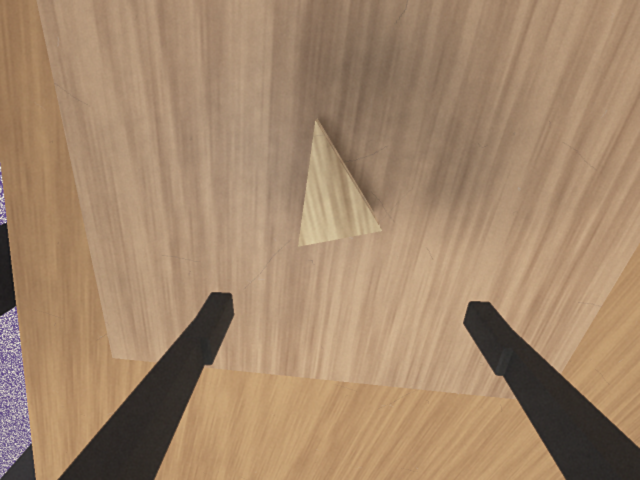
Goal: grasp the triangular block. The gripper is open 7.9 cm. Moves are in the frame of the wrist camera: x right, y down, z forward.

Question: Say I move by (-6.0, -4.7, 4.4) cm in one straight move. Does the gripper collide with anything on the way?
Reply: Yes.
